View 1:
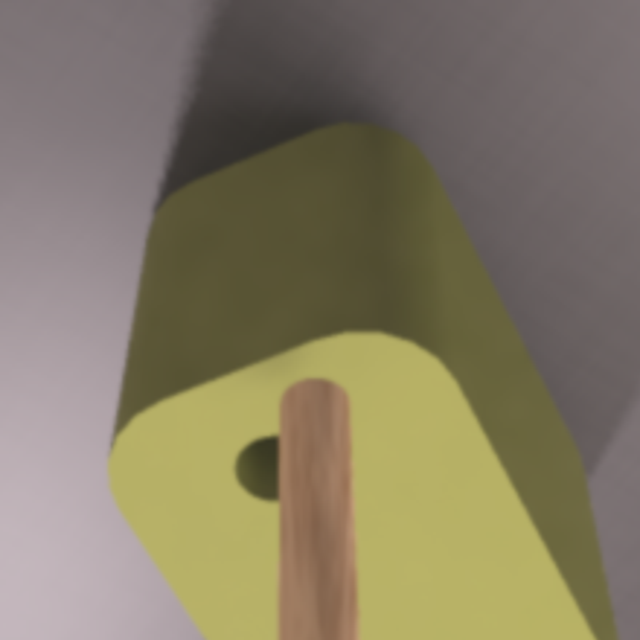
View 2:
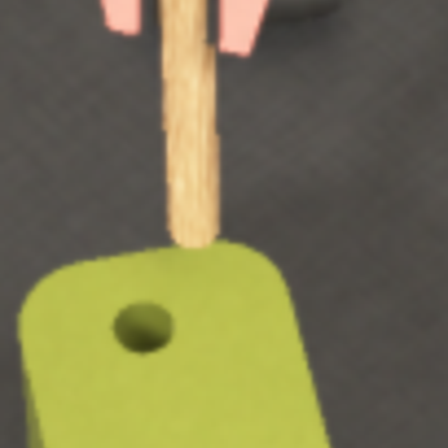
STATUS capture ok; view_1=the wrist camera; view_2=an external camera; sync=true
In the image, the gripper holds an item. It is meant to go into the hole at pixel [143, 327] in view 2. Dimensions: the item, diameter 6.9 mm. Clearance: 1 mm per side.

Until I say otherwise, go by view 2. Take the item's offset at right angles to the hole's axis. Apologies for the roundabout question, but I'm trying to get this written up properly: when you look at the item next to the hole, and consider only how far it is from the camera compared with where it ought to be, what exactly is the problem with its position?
It's too far from the camera
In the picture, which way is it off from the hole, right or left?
right
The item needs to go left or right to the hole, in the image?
Left
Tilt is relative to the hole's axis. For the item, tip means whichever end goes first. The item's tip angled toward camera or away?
away
